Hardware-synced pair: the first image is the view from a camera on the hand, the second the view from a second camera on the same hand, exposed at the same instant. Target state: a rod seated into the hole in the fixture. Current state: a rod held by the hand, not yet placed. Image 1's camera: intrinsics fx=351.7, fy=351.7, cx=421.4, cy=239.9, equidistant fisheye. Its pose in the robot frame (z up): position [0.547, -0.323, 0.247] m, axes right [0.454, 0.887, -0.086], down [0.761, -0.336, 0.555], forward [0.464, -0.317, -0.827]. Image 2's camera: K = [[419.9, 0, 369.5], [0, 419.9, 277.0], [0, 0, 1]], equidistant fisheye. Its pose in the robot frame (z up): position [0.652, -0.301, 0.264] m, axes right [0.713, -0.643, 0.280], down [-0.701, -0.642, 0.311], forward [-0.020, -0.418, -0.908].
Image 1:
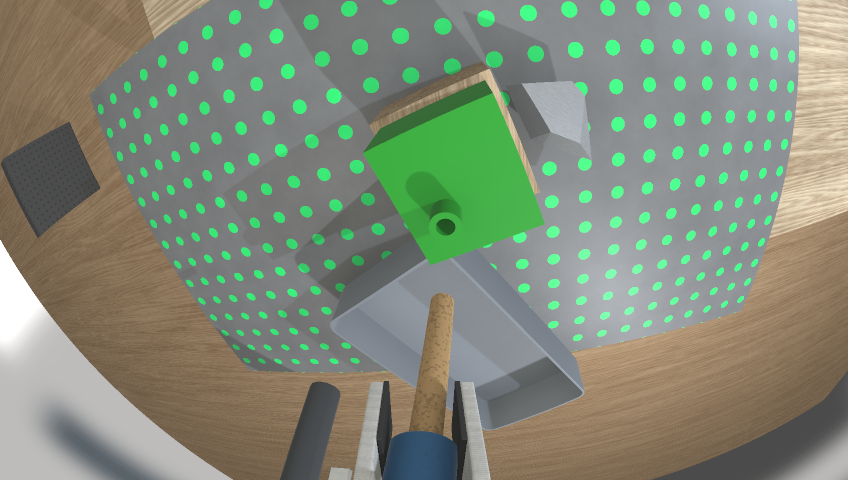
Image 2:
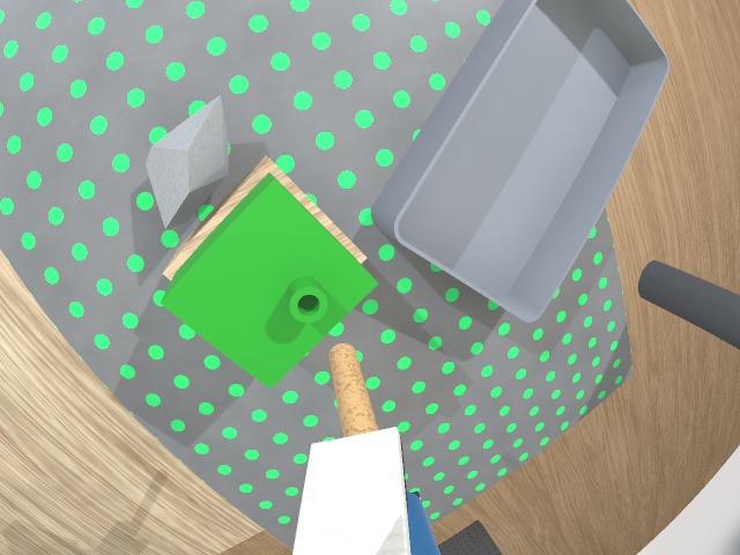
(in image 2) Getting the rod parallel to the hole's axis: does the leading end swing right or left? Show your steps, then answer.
Leading end at [342, 355]
30 mm back along its center line: [357, 418]
If it were straight, that would be at [369, 411]
The difference has a component of 14.0 px left
At about 4.0 px/mm, that's 14.0 / 4.0 = 3.5 mm
Its rear end leans asin(3.5 / 30) = 7° that way, so its leading end points right
Answer: left
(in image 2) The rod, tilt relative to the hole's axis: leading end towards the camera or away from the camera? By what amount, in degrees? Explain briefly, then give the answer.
Leading end at [342, 355]
30 mm back along its center line: [357, 418]
If it were straight, that would be at [369, 411]
The difference has a component of 2.2 px away from the camera
At about 3.02 px/mm, that's 2.2 / 3.02 = 0.7 mm
Its rear end leans asin(0.7 / 30) = 1° that way, so its leading end points towards the camera
Answer: towards, 1°
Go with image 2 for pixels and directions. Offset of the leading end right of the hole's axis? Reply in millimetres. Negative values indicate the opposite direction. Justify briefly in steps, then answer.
Leading end at [342, 355], hole at [308, 305]
Gap along the axis ≈ 46.3 mm
Pushed straight in, it lands at [317, 301]
Its miss has a component of 9.4 px right
Scale that way ≈ 2.44 px/mm
Offset = 9.4 / 2.44 = 3.9 mm
Answer: 3.9
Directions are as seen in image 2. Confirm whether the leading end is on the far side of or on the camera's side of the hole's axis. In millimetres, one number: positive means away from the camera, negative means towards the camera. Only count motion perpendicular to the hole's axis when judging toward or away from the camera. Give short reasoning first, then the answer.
Image 2: leading end at [342, 355], hole at [308, 305]
Image 1: leading end at [442, 302], hole at [445, 227]
Let g be the gap along the axis, d the offset away from image 2's camera, and s the offset to the right in image 2
s ≈ 3.9 mm
In image 2 it looks 18.2 mm out along the axis: 0.4 g + 0.92 d - 0.03 s = 18.2
In image 1 it looks 27.5 mm out along the axis: 0.52 g + 0.06 d + 0.85 s = 27.5
Solving: g = 46.5 mm, d = -0.3 mm
Answer: -0.3
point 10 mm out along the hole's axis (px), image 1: [444, 239]
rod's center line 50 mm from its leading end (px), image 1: [428, 415]
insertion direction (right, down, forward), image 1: [0.09, -0.55, 0.83]
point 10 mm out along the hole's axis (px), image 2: [312, 314]
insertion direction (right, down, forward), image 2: [-0.28, -0.31, 0.91]
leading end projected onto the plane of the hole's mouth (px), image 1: [446, 234]
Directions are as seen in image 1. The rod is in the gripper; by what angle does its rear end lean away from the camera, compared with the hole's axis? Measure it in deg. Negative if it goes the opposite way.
-7
